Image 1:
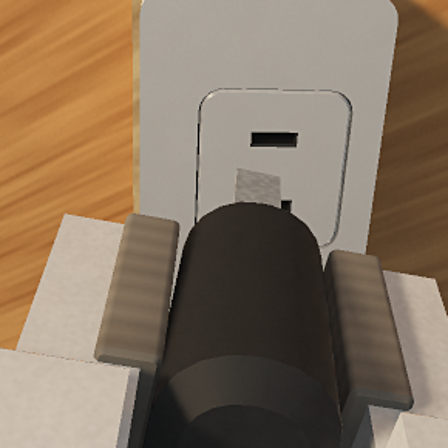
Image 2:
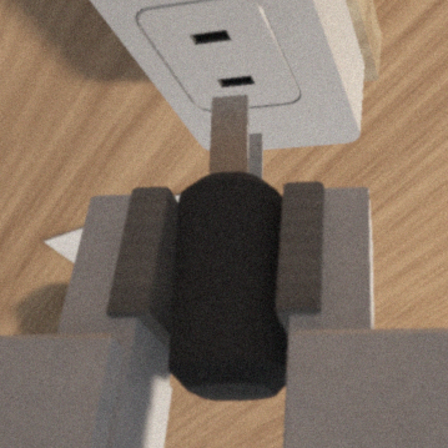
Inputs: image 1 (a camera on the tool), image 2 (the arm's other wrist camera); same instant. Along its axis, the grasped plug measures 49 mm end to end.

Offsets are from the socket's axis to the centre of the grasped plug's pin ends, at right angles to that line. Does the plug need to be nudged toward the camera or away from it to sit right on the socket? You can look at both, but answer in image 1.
Away from it

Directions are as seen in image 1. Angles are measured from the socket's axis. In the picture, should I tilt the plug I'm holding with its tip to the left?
Yes

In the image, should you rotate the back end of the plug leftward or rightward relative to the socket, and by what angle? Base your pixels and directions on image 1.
Rightward, 4.6°

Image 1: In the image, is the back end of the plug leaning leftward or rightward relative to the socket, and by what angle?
Leftward, 4.6°

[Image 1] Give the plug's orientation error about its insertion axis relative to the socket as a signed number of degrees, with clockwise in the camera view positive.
9.1°

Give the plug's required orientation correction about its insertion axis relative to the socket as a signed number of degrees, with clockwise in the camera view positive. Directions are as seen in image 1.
-9.1°

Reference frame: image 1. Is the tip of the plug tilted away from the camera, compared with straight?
Yes

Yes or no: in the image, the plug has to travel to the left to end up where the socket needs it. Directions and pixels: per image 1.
No

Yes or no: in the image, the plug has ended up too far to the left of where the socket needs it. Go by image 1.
Yes
